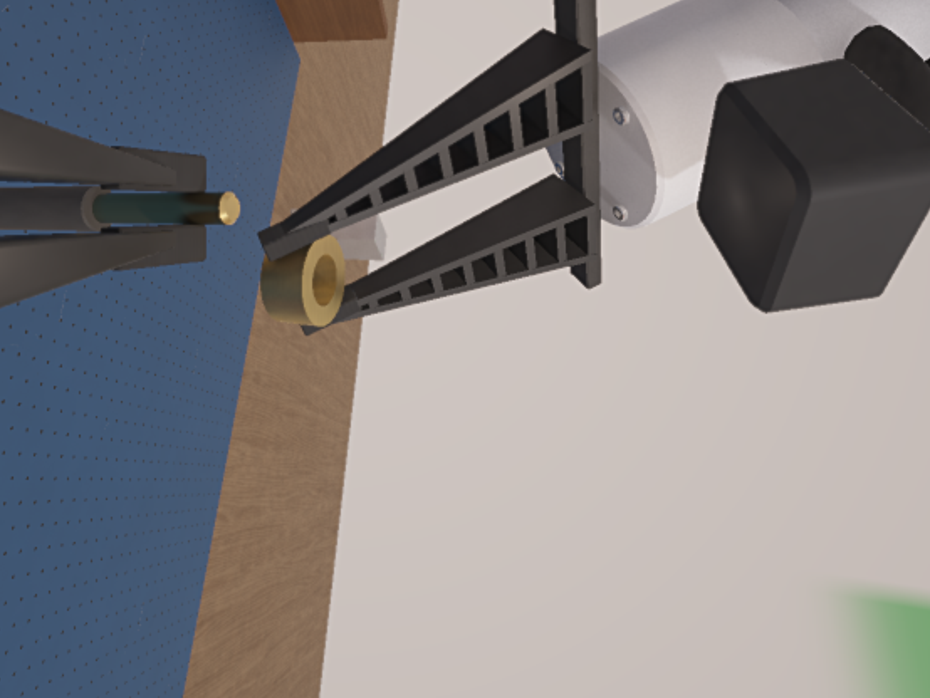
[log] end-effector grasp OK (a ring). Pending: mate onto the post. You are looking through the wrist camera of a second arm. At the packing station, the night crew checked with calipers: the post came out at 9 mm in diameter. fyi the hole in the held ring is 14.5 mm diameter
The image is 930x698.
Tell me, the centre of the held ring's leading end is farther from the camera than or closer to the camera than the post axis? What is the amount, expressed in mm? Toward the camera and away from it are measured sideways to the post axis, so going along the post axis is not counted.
farther, 17.5 mm
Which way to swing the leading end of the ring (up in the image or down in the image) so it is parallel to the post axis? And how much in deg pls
down, 1 degree
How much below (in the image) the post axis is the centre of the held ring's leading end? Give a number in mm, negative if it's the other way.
18.5
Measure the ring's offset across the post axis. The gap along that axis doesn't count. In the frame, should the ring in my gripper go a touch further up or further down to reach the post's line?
up
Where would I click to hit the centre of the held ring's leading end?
[284, 276]
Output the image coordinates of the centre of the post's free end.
[233, 208]
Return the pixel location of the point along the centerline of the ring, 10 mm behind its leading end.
[315, 279]
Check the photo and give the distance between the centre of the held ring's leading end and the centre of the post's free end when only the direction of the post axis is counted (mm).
6.6 mm
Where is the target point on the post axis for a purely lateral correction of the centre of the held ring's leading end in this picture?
[254, 208]
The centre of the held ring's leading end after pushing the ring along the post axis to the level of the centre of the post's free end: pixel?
[264, 275]
